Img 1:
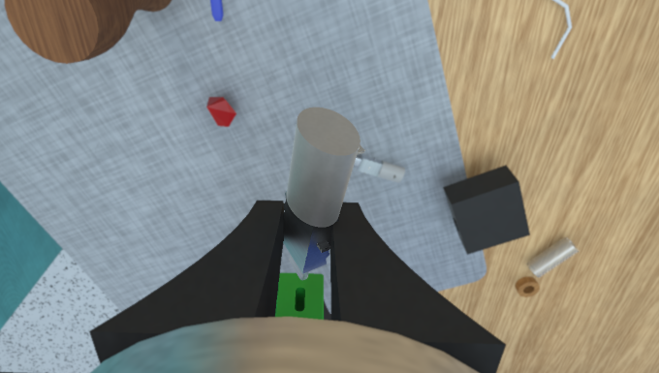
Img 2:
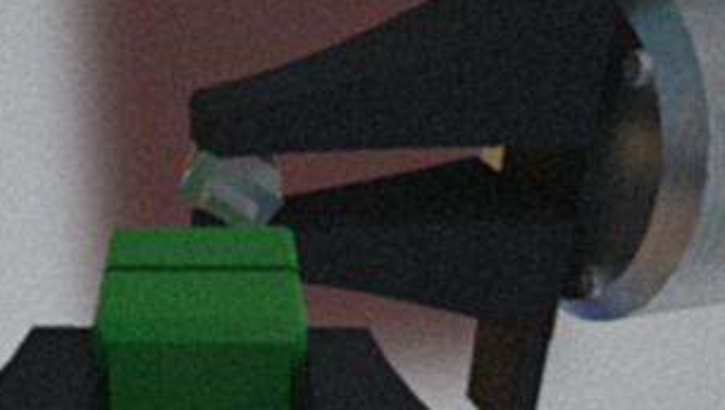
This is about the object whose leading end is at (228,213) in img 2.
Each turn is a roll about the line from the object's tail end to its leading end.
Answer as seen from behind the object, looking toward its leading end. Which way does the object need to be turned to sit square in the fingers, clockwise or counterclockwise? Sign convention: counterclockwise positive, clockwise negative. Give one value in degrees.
-31
